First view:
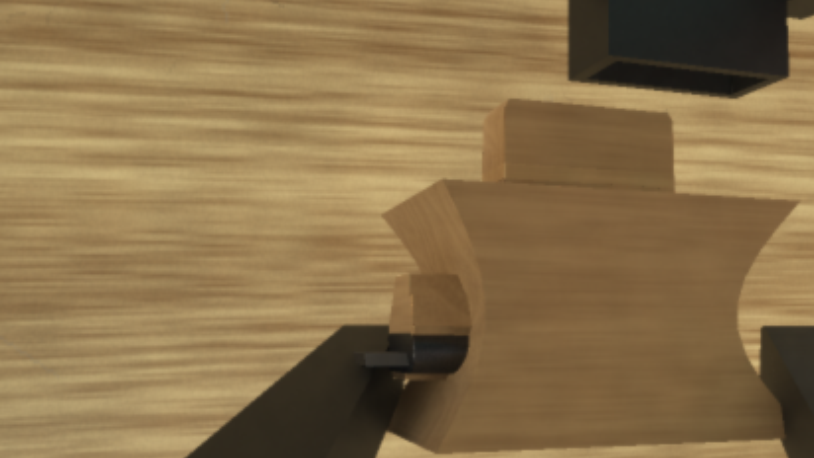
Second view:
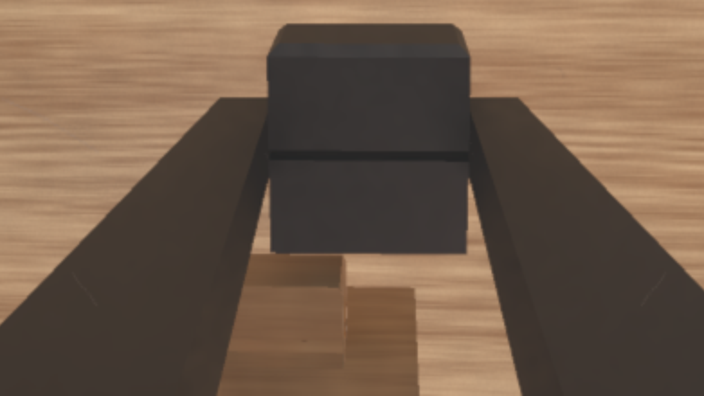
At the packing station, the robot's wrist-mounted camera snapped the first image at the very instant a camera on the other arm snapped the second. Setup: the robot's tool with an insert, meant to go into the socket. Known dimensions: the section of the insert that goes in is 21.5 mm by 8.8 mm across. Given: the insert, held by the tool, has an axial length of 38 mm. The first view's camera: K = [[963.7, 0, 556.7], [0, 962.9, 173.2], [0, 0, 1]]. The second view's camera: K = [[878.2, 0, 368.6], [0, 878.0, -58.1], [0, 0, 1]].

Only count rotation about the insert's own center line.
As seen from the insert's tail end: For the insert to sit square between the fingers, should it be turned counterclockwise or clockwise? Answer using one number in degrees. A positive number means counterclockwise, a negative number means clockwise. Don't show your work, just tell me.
+23
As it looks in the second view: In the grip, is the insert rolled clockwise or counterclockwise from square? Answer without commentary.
counterclockwise
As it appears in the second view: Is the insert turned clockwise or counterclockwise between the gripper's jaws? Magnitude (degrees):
counterclockwise, 23 degrees
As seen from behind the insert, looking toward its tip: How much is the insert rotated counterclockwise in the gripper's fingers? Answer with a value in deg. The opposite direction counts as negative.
-23
